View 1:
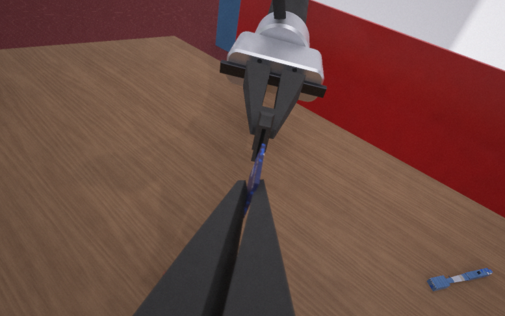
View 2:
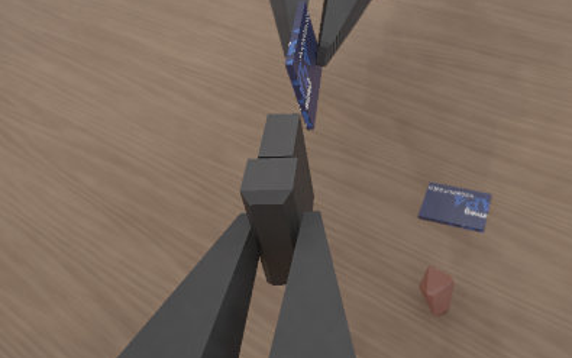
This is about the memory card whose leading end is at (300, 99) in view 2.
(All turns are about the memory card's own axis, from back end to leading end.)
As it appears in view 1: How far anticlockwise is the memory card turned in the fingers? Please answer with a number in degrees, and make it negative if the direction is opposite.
-25
